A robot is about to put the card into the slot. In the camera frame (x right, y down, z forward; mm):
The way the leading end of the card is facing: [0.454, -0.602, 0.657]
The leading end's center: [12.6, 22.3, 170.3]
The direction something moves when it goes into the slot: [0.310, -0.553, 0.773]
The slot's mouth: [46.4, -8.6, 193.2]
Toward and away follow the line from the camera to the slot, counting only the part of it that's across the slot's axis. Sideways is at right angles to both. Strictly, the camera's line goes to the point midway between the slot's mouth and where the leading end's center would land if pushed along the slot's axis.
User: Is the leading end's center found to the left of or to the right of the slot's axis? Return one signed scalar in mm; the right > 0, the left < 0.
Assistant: -18.8
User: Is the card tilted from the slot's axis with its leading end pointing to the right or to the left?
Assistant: right
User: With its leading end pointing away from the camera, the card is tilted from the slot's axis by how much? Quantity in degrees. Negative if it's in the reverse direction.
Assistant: -7.5
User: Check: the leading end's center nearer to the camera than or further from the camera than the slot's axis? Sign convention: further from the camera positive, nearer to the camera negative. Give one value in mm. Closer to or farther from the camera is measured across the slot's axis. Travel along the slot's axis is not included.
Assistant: +14.7
